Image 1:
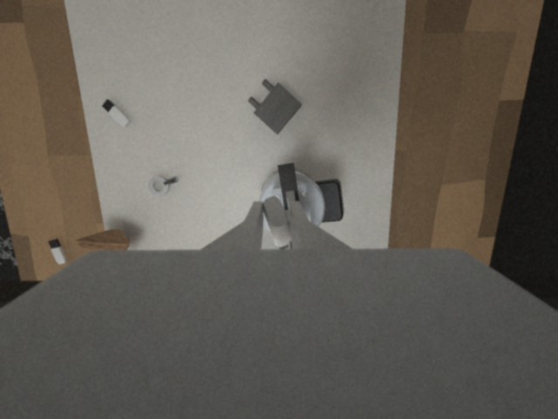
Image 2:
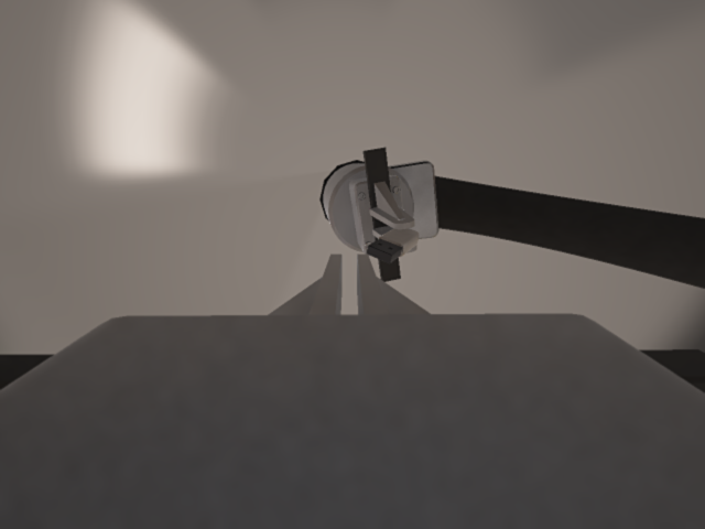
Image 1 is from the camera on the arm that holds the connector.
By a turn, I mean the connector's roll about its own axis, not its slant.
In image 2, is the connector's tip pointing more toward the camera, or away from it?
toward
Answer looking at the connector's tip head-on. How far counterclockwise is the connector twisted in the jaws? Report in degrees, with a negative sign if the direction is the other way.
-20
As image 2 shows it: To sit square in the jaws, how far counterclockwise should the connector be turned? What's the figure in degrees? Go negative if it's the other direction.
20
